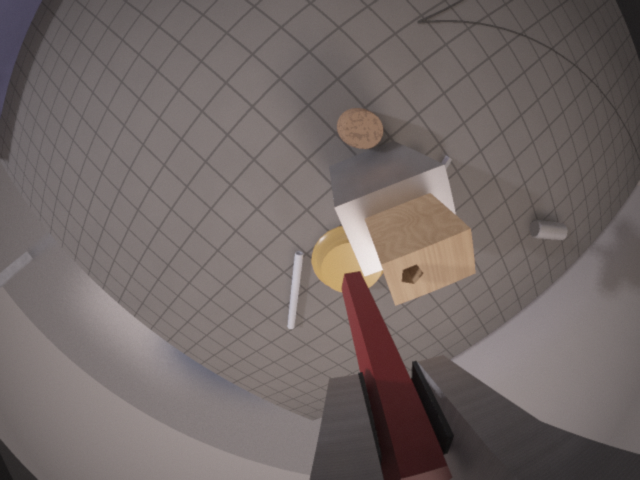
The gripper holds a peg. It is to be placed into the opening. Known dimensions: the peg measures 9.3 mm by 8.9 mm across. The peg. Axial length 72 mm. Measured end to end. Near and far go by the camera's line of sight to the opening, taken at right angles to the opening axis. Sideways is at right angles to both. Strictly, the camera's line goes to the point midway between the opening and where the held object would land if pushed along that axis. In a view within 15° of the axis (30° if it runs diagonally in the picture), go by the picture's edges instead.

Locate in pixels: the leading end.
(353, 282)
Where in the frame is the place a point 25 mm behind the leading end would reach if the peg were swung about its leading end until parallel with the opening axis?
(361, 335)
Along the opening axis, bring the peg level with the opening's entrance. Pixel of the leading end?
(349, 258)
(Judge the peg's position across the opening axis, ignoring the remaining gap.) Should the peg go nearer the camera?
No
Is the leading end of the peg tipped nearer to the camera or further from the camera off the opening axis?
further
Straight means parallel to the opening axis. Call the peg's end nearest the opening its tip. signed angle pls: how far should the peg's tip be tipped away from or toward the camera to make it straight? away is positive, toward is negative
-14°
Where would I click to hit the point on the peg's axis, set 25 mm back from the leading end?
(365, 316)
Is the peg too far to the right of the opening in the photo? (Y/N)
N
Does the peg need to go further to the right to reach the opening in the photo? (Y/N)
Y
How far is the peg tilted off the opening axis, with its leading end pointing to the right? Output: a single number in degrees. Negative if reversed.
-7
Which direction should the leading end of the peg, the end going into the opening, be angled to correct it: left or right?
right
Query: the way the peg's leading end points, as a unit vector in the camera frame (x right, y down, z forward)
[0.01, -0.22, 0.98]
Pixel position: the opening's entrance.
(411, 274)
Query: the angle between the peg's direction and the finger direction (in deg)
0
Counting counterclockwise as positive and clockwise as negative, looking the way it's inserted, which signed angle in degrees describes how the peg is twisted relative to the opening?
-15°
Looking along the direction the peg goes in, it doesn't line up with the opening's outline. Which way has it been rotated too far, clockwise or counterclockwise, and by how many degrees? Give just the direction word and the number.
clockwise 15
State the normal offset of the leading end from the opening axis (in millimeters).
30.2
